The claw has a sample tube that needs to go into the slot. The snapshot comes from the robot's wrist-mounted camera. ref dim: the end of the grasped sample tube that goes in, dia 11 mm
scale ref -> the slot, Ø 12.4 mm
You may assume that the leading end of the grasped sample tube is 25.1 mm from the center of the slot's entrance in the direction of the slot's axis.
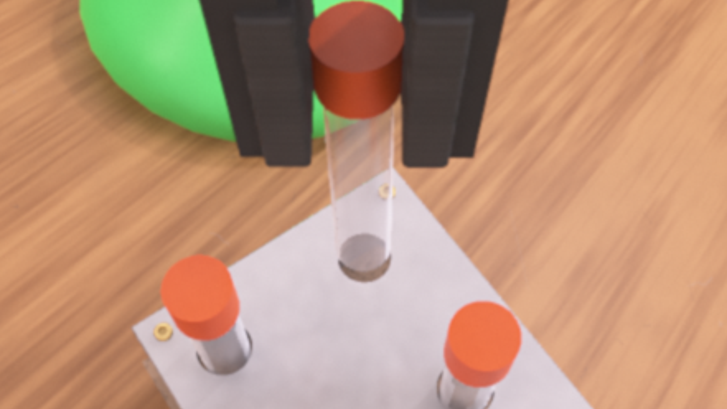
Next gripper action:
Tilt the sample tube's tail end 3.5° to the near side, pivoting on its tip. Move the sample tube 9.3 mm to the far side. Then slide it straight in.

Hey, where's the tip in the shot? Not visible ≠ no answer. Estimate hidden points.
(363, 248)

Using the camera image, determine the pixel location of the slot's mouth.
(364, 257)

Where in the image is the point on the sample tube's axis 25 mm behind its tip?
(360, 181)

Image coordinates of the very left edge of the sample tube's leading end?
(338, 249)

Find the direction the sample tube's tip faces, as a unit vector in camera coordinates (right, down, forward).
[0.02, 0.50, 0.86]

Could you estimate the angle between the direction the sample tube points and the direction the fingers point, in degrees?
5.0°

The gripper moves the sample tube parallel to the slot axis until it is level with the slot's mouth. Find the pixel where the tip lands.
(363, 295)
